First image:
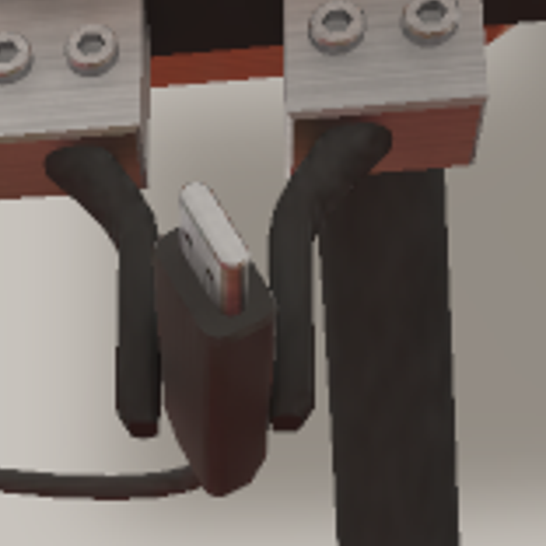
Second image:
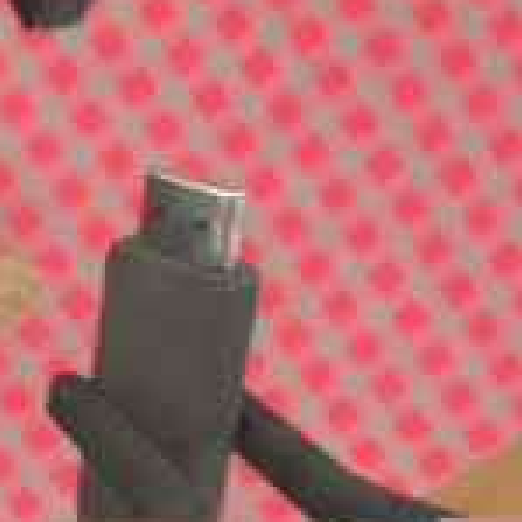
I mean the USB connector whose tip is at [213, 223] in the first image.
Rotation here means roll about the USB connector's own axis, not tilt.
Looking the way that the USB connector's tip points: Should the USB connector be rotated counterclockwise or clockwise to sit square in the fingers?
Counterclockwise
